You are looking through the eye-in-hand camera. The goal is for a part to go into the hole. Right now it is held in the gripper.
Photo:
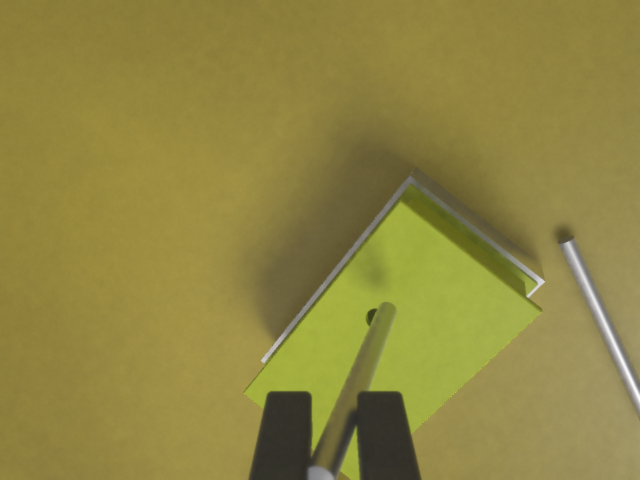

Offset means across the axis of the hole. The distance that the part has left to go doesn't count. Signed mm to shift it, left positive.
2 mm
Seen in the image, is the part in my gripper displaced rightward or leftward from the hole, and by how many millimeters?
Rightward, 2 mm
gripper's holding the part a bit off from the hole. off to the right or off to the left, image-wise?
to the right
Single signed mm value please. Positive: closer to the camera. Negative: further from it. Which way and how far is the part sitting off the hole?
9
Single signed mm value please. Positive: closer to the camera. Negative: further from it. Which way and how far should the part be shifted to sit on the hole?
-9
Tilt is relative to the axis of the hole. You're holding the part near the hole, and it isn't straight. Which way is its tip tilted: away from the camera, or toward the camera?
away
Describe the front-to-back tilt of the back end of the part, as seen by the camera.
Leaning toward the camera
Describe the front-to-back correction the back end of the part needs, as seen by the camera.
Leaning away from the camera
